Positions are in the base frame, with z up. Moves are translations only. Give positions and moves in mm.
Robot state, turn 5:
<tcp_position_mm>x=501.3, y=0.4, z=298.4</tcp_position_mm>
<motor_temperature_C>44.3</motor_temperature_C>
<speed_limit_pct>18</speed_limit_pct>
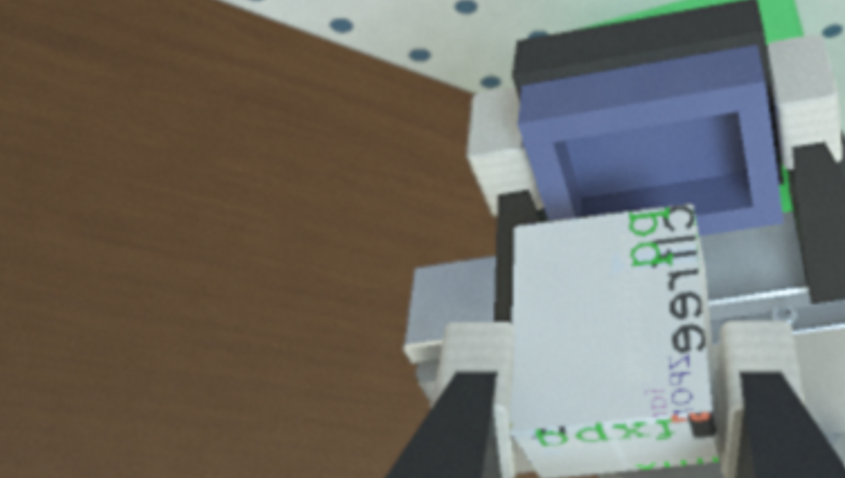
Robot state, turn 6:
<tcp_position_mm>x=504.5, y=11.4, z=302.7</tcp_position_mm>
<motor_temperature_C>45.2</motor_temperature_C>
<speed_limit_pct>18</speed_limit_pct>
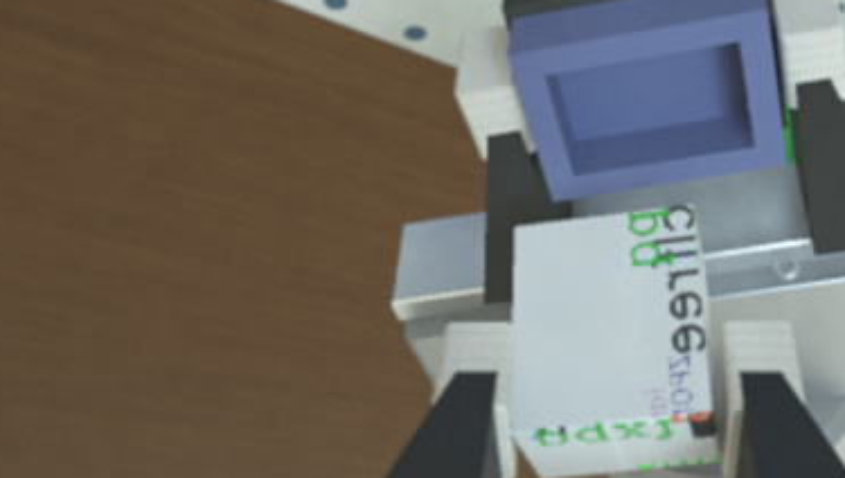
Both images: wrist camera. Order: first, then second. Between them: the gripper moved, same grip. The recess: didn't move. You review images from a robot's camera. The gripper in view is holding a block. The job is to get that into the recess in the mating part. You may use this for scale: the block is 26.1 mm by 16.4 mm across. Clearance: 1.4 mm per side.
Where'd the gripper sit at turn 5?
x=501.3, y=0.4, z=298.4
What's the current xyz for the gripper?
x=504.5, y=11.4, z=302.7
